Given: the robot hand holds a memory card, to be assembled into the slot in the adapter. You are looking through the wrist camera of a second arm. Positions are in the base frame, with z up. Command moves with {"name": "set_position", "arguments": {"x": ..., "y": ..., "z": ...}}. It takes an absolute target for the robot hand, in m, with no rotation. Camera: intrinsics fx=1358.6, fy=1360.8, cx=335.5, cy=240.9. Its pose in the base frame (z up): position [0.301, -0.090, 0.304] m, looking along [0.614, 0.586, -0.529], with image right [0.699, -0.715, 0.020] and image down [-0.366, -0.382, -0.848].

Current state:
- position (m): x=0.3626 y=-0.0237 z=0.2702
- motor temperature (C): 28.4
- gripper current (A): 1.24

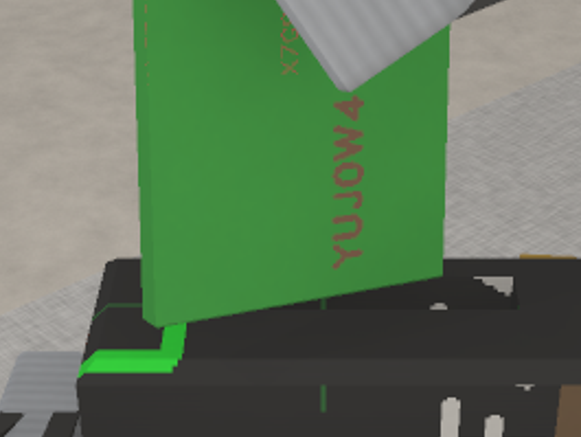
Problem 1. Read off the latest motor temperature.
28.4 C
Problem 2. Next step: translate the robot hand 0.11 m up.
{"name": "set_position", "arguments": {"x": 0.3626, "y": -0.0237, "z": 0.3802}}
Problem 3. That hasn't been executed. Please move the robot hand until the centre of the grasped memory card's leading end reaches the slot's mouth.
{"name": "set_position", "arguments": {"x": 0.3680, "y": -0.0231, "z": 0.2679}}
